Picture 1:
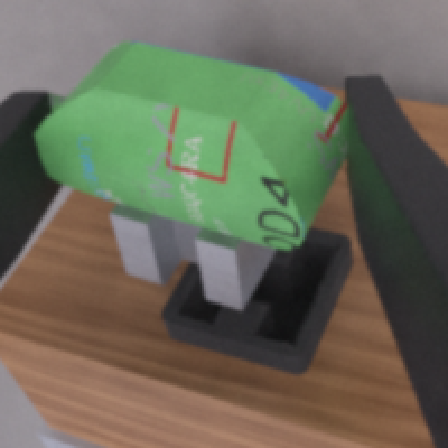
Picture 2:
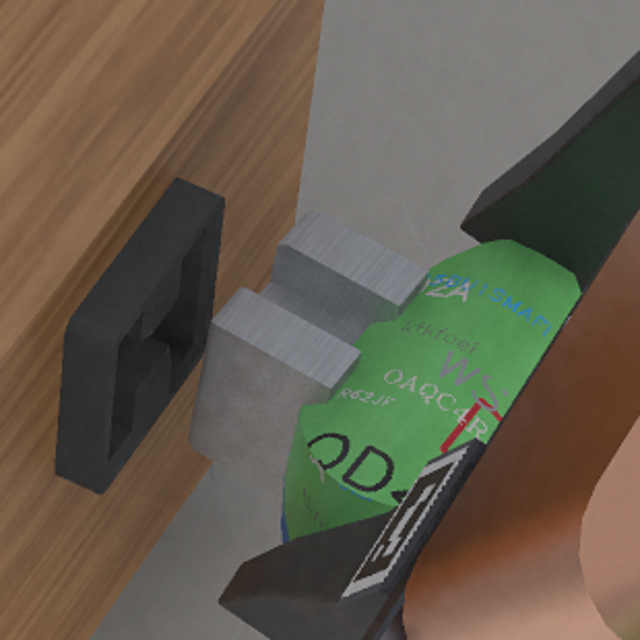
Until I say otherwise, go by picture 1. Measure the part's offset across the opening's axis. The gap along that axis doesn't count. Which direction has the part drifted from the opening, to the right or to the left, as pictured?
It has drifted to the left.
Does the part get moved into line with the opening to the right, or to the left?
right
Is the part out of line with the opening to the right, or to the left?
left
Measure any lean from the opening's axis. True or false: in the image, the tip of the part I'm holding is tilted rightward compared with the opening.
False
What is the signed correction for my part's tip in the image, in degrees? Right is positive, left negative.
5°
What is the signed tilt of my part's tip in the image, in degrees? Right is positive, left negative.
-5°
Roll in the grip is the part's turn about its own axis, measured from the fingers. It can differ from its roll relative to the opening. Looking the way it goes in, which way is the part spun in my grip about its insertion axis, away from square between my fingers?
Clockwise
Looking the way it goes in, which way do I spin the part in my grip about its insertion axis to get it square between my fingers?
Counterclockwise
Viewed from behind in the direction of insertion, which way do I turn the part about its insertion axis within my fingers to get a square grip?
Anticlockwise
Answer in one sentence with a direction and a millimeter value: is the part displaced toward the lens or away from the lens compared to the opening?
It is displaced 3.2 mm away from the lens.
